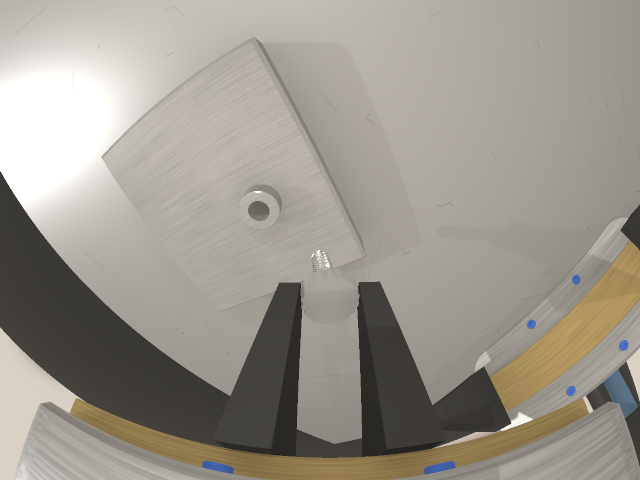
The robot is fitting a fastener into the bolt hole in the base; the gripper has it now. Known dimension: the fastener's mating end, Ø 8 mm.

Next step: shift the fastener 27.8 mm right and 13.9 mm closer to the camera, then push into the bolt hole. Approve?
Not yet. That move goes the wrong way. Swing the fastener's back end 3.6° left and 8.4° farther from the camera, pivoting on its tip. Move the fastener 27.8 mm left and 13.9 mm closer to the camera. Then slide it straight in.
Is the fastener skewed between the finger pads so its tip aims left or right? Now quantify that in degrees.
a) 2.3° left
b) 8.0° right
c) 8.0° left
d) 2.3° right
c
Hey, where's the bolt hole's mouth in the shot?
(258, 211)
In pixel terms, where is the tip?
(320, 258)
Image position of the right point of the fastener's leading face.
(329, 259)
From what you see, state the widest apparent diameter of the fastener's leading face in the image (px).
18
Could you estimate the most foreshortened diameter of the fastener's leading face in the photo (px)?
16
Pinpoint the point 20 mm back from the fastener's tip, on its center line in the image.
(326, 284)
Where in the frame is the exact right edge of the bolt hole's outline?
(269, 212)
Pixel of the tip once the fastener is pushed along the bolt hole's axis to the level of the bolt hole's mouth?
(319, 248)
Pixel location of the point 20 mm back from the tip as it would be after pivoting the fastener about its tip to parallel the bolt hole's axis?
(321, 290)
